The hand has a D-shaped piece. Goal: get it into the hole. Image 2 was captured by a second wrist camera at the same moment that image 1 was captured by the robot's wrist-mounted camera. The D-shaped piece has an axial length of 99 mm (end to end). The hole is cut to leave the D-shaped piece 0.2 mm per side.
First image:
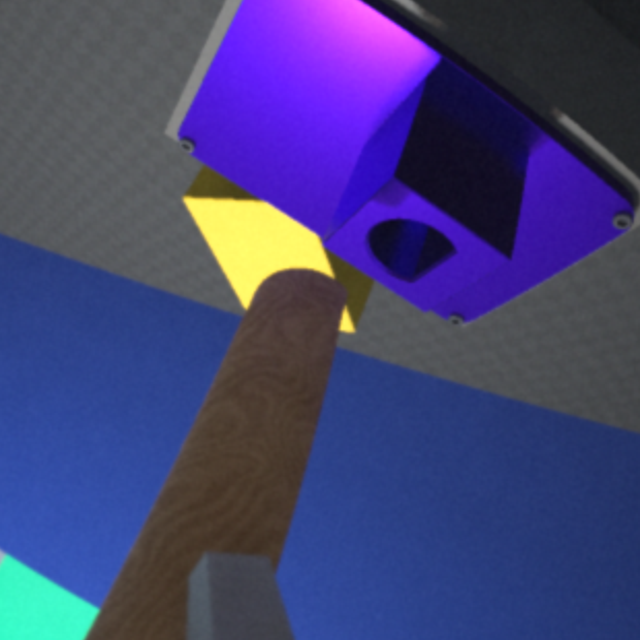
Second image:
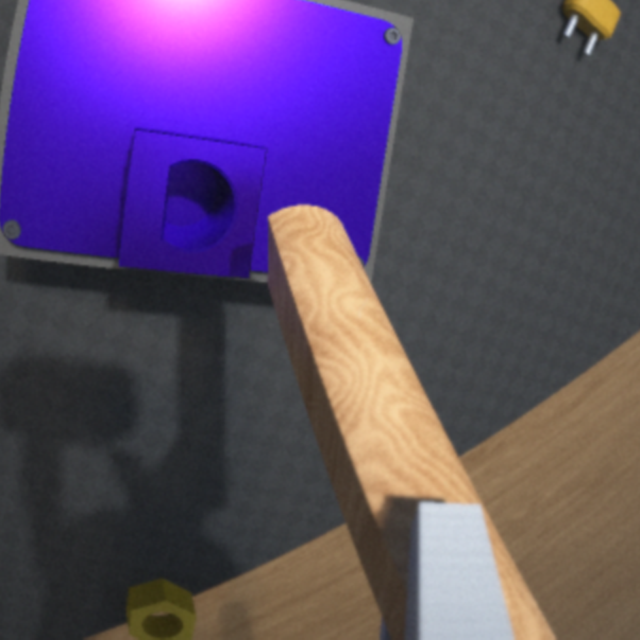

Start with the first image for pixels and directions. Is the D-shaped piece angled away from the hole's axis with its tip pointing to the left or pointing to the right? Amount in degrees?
left, 6°
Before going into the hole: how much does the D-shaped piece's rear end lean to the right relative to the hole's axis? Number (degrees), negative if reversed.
6
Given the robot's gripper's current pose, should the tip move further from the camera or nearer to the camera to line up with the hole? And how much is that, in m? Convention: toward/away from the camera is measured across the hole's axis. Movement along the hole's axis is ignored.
further, 0.0086 m
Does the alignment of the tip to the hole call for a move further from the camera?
yes
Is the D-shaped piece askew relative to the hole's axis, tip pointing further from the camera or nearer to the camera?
further
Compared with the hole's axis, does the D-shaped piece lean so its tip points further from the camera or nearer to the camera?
further
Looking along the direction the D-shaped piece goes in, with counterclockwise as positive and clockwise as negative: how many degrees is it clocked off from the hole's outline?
13°
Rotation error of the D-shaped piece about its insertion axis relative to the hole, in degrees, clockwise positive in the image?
-13
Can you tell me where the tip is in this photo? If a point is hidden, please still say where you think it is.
(303, 310)
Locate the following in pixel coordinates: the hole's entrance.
(411, 253)
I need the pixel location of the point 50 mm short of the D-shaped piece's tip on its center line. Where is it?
(245, 483)
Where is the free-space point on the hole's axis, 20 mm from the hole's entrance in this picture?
(389, 317)
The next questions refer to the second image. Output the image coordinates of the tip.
(295, 245)
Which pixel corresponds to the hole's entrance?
(192, 206)
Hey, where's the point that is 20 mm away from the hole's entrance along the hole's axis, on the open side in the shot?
(200, 219)
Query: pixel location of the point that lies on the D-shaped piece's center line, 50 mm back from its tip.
(365, 428)
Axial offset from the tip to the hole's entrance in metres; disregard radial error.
0.0320 m
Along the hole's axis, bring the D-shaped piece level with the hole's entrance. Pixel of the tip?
(264, 221)
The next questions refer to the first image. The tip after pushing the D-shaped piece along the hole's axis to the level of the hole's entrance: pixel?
(349, 206)
